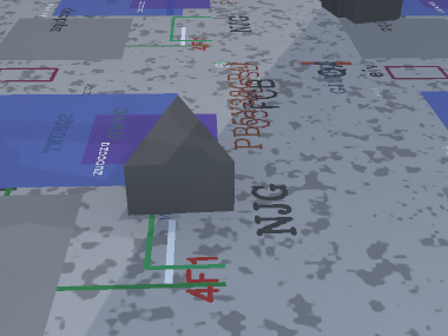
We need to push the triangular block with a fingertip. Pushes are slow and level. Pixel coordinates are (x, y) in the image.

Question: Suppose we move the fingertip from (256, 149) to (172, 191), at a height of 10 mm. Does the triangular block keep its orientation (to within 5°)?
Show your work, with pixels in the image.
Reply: In the image, it goes mostly left.
The center of mass is at (179, 161).
The push's line passes below the center of mass.
Pushing left, below the center of mass, turns it clockwise.
Answer: No.
